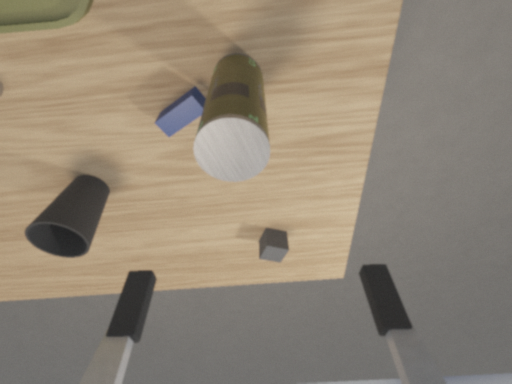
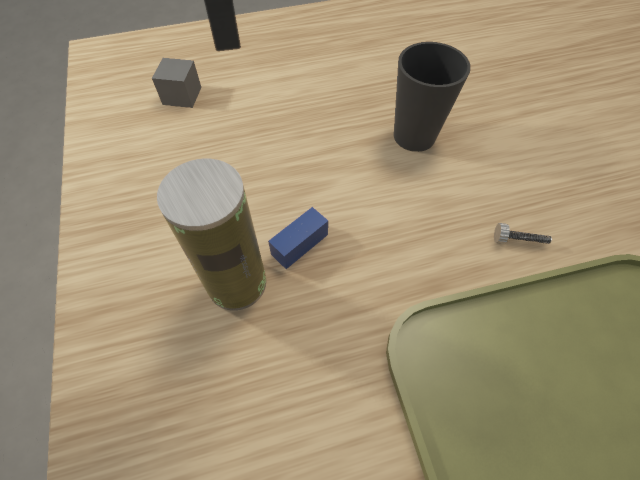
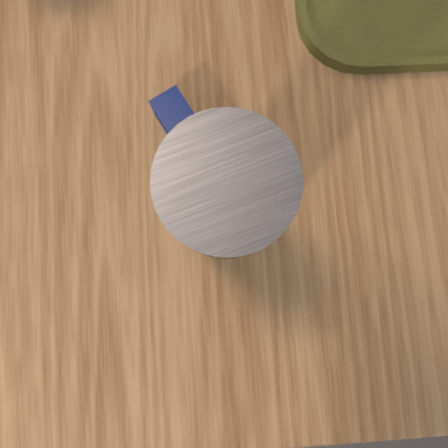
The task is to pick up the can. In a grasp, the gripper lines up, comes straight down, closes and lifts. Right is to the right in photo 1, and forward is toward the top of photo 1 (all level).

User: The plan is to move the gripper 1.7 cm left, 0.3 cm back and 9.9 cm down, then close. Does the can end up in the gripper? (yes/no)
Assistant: yes

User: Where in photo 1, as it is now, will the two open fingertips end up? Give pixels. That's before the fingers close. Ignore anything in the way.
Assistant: (166, 151) and (293, 148)
